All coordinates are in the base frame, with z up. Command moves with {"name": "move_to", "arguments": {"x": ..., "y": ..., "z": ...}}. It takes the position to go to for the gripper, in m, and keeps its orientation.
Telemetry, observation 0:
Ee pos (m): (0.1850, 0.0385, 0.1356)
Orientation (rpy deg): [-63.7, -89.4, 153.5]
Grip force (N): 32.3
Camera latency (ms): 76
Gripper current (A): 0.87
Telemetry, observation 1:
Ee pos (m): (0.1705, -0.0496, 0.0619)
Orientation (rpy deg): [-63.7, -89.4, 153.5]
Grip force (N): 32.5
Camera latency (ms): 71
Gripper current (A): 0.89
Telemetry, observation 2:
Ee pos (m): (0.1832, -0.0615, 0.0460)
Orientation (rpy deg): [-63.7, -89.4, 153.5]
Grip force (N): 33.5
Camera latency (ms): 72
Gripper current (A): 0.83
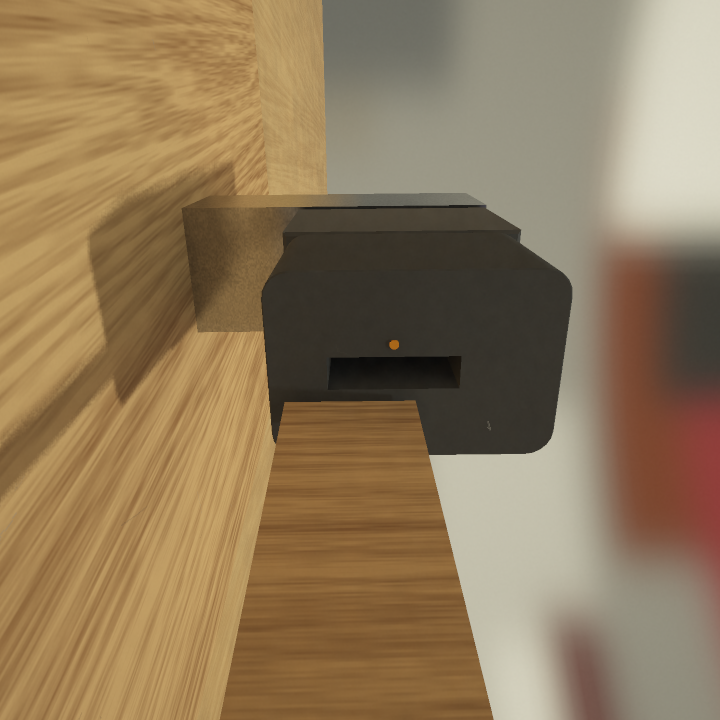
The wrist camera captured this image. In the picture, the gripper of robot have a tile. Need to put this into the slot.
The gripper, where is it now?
(0.1832, -0.0615, 0.0460)
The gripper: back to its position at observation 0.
{"name": "move_to", "arguments": {"x": 0.1850, "y": 0.0385, "z": 0.1356}}
